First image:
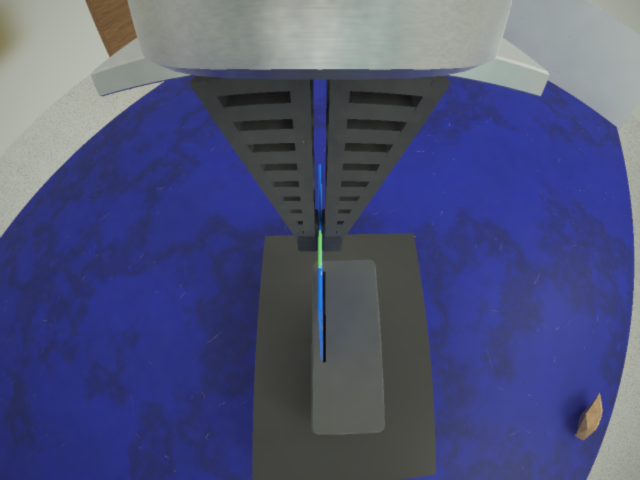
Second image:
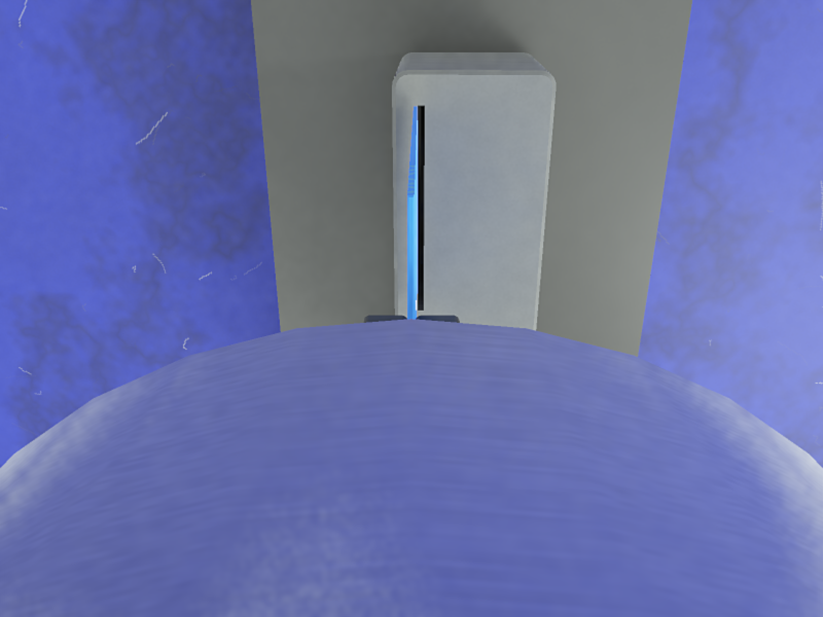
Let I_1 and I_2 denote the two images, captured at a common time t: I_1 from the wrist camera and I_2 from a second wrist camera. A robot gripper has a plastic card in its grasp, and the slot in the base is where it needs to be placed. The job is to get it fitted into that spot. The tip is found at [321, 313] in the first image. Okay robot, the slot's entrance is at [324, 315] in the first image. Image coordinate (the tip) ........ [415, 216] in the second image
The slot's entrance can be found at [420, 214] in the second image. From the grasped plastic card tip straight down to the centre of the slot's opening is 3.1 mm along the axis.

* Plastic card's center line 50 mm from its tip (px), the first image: [320, 275]
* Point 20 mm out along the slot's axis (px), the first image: [323, 305]
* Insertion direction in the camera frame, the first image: [0.03, 0.49, 0.87]
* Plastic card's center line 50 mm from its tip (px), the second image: [413, 289]
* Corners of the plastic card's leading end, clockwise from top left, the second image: [413, 112], [417, 112], [416, 309], [413, 309]
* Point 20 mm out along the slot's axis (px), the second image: [419, 241]
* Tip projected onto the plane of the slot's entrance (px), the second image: [415, 212]
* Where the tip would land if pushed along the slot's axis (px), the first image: [321, 314]
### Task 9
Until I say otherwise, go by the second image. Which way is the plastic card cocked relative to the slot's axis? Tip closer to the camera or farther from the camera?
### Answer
Farther
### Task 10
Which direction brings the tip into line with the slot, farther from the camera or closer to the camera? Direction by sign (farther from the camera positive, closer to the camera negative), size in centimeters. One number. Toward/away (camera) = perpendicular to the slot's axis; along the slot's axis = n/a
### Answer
0.0
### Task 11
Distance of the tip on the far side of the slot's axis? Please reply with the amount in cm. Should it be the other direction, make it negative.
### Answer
0.0
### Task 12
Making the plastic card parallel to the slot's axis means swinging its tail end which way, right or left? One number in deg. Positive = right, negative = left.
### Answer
-1
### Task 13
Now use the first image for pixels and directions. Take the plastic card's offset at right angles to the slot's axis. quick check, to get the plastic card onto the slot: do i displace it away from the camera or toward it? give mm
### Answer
toward the camera, 1 mm
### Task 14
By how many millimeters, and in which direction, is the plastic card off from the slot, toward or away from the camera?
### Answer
1 mm away from the camera
